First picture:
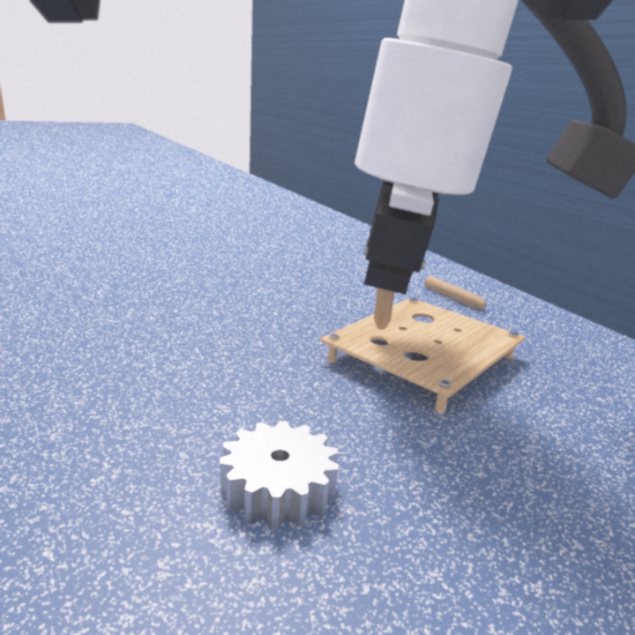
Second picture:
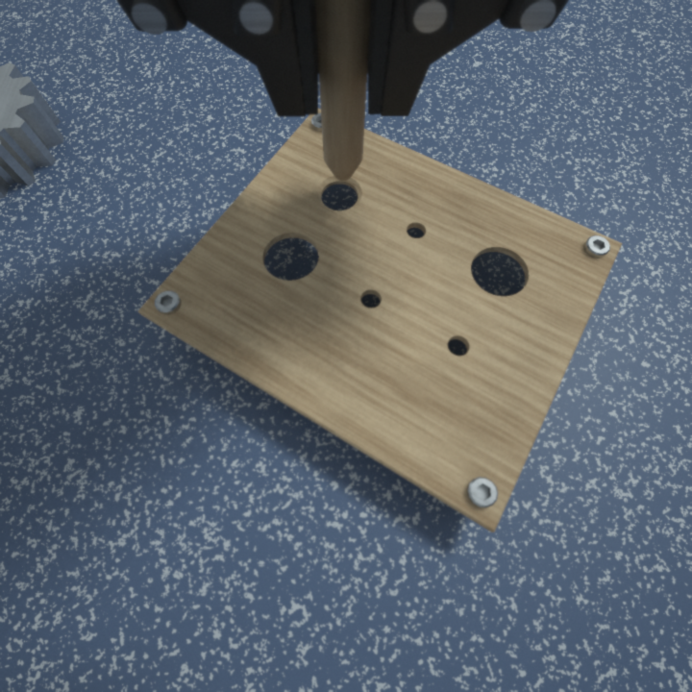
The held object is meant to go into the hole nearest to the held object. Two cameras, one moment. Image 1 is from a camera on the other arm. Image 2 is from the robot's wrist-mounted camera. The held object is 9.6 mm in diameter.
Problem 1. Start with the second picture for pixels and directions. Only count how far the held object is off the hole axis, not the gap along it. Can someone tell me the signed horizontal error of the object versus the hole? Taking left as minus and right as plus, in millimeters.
+1.0 mm
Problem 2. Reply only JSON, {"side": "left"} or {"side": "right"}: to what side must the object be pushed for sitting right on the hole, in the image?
{"side": "left"}
